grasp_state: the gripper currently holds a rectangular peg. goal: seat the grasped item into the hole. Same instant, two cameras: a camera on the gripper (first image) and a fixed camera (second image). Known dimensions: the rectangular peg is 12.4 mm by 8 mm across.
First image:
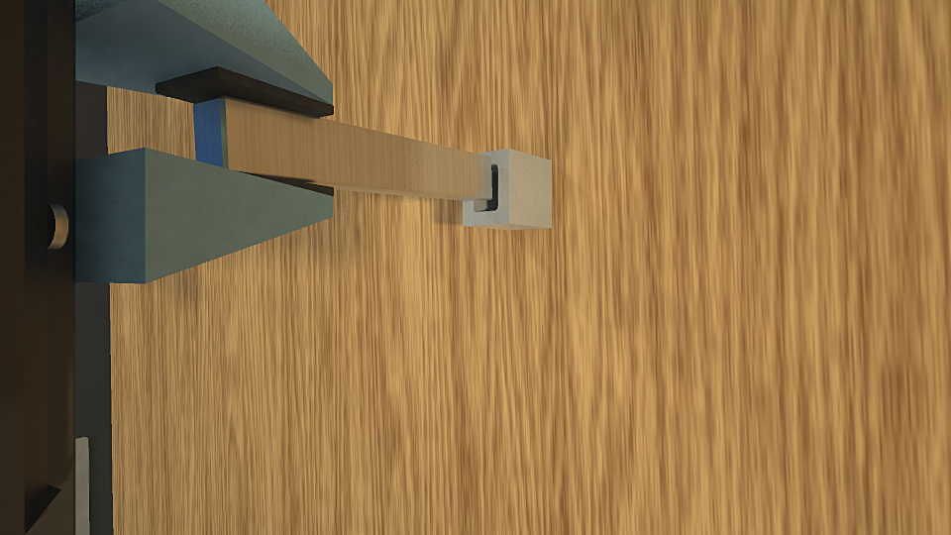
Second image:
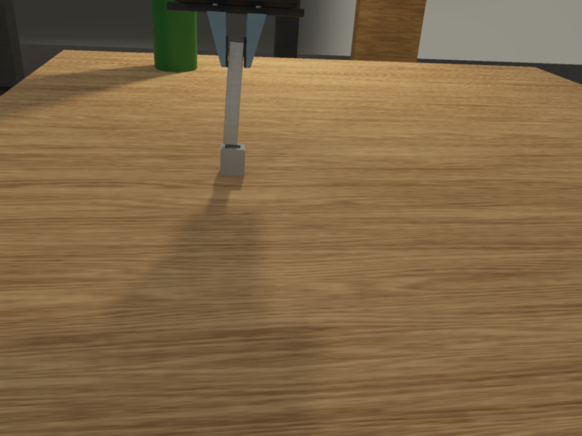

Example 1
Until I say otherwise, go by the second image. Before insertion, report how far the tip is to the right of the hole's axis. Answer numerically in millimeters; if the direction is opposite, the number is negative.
-2
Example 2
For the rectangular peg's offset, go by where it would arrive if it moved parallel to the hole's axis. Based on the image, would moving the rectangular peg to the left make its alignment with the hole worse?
Yes
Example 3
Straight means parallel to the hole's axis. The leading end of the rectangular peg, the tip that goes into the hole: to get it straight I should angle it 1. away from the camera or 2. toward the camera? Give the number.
1
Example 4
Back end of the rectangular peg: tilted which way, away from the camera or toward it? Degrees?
Away from the camera, 7°
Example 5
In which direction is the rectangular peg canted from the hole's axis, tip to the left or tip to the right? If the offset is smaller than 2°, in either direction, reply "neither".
left
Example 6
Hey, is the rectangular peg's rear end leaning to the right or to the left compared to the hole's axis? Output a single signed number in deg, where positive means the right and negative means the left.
+3
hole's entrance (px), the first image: (485, 188)
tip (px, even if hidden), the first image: (480, 179)
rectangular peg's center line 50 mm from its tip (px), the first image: (363, 161)
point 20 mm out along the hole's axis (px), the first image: (439, 180)
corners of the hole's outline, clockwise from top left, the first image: (473, 167), (497, 164), (497, 210), (473, 211)
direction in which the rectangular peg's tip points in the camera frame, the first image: [0.51, -0.05, 0.86]
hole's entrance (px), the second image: (232, 146)
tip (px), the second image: (230, 144)
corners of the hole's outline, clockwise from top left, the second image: (225, 144), (240, 145), (240, 148), (225, 148)
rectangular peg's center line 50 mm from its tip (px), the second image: (233, 86)
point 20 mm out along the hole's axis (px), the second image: (233, 124)
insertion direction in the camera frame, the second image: [-0.06, 0.90, 0.44]
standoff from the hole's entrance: 2 mm
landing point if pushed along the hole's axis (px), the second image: (230, 146)
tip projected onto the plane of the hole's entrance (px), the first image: (485, 180)
